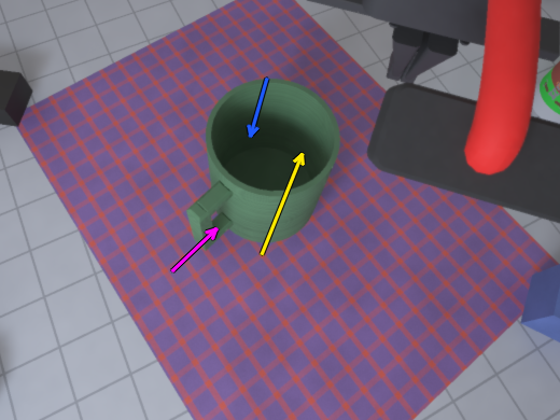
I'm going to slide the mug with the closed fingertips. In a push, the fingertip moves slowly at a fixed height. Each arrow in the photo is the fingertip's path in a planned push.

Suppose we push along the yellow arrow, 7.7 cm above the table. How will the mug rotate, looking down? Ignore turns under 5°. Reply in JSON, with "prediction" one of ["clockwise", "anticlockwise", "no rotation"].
{"prediction": "anticlockwise"}
